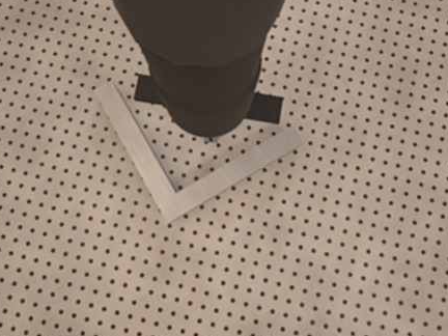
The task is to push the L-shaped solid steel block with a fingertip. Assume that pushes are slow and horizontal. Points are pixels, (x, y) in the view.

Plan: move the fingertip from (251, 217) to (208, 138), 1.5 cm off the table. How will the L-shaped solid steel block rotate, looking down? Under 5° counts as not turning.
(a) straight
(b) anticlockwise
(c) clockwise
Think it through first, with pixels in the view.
In the view, it goes mostly up.
The center of mass is at (186, 159).
The push's line passes right of the center of mass.
Pushing up, right of the center of mass, turns it counterclockwise.
Answer: b
